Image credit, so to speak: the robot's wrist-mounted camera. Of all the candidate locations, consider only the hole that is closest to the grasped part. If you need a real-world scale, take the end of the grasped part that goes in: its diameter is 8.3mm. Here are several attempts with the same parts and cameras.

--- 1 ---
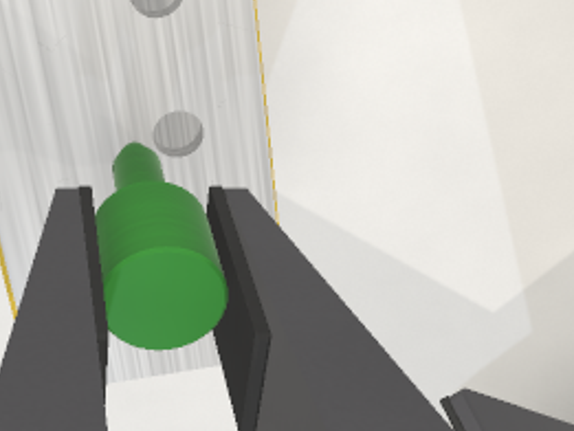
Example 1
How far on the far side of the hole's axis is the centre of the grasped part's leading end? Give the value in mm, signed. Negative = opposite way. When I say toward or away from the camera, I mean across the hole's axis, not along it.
1.0
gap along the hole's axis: 0.3 mm

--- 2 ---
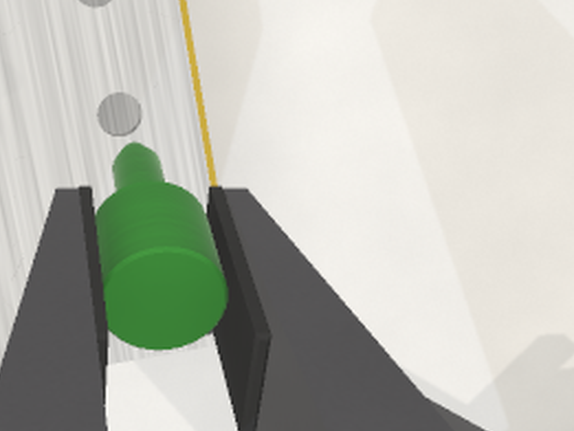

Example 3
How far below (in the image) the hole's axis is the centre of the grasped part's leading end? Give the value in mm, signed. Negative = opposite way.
4.2

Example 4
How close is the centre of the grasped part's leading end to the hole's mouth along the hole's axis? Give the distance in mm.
Hard to tell from nearly end-on: probably 11 to 32 mm. A look from the side would help.
